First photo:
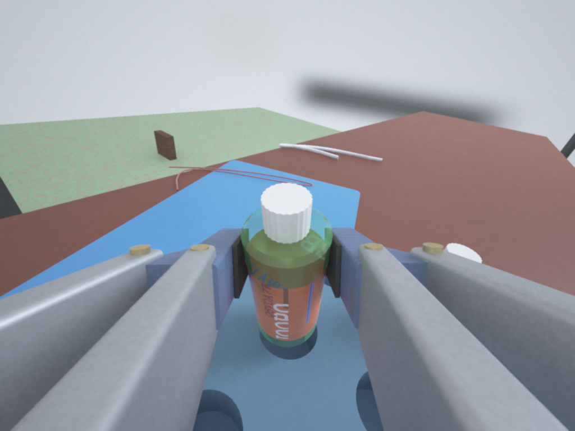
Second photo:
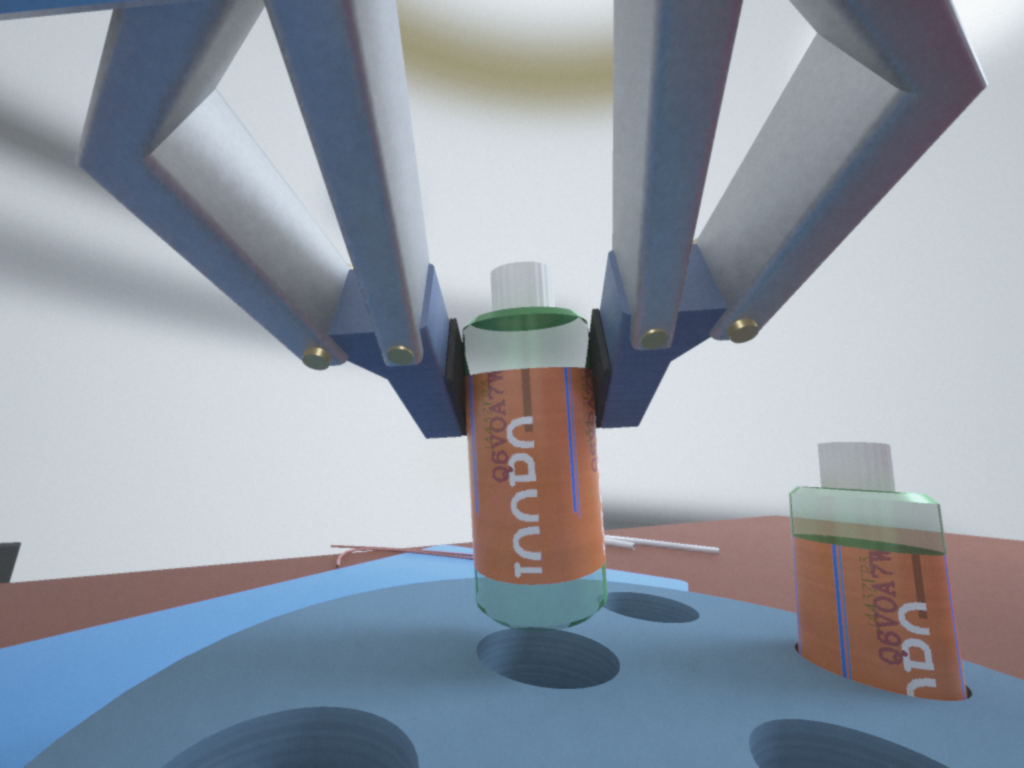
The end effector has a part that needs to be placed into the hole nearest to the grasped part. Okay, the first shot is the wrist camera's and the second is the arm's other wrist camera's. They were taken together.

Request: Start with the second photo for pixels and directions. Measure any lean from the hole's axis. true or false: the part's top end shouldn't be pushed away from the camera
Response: false
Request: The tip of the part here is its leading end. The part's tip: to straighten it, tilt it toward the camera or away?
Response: Toward, by 9°.
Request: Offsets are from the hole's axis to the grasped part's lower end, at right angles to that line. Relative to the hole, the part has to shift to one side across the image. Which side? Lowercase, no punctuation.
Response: right
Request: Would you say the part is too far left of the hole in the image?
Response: Yes
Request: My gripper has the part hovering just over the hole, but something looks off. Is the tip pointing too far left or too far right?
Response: Too far right.
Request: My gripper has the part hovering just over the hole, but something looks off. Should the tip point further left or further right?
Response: Further left.
